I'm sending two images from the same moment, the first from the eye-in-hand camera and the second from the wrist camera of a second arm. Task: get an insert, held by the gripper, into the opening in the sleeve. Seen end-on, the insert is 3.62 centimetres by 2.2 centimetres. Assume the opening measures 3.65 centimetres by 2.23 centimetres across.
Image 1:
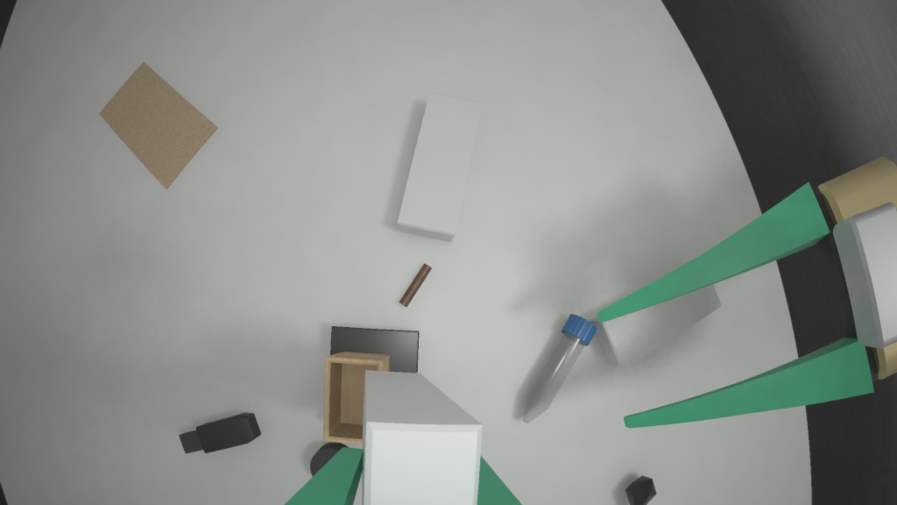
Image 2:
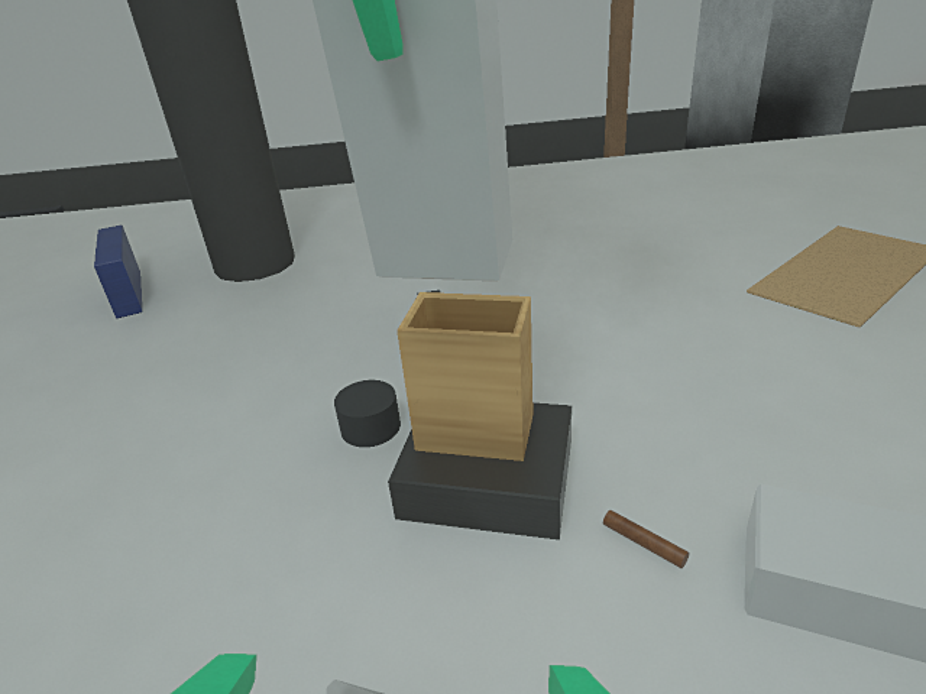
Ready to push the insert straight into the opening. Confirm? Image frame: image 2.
No. Tilt the insert's tail end 2° right and 7° to the far side, pivoting on its tip. Shift the insert 4.7 mm right and 19.5 mm to the far side. Then push it straight in.
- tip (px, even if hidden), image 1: [390, 415]
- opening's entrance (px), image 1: [352, 402]
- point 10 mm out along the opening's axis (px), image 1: [348, 405]
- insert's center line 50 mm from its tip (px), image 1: [400, 449]
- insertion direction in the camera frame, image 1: [-0.07, 0.18, 0.98]
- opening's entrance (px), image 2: [465, 312]
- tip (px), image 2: [446, 260]
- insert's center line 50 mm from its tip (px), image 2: [421, 86]
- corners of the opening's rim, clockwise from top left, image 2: [424, 295], [522, 299], [512, 331], [406, 325]
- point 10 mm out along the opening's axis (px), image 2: [463, 286]
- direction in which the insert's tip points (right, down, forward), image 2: [0.11, 0.77, 0.63]
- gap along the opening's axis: 28.7 mm
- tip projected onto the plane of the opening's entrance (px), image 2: [454, 342]
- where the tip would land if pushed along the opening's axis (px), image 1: [394, 403]
